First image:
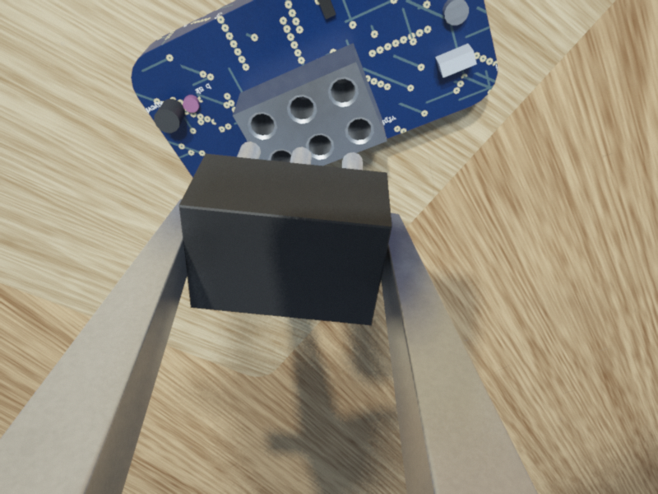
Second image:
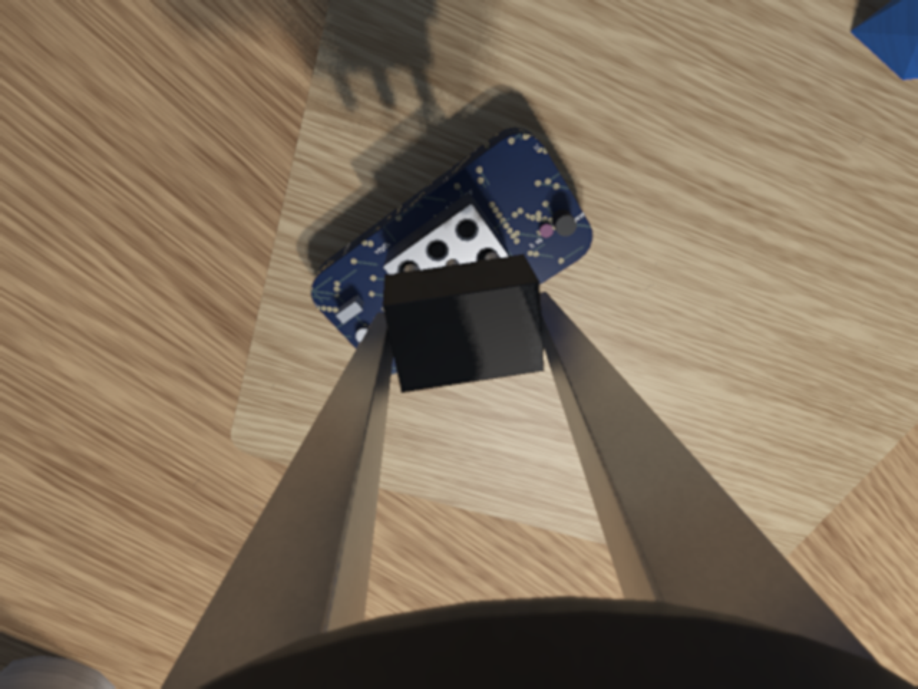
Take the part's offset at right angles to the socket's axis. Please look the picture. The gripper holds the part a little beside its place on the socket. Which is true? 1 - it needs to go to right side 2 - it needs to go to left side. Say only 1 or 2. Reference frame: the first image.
1
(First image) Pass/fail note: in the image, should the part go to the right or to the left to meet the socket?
To the right
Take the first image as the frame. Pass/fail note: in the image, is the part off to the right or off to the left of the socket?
Off to the left
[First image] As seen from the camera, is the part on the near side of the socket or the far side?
far
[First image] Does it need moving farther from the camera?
No.
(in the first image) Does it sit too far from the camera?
Yes.
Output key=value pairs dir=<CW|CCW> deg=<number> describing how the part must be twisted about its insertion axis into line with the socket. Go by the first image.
dir=CCW deg=28
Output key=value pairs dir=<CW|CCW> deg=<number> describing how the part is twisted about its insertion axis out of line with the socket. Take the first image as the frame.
dir=CW deg=28
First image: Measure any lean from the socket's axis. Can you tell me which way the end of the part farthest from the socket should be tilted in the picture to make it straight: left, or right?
Right
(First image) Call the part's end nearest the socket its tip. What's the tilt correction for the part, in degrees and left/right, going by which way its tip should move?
3° left
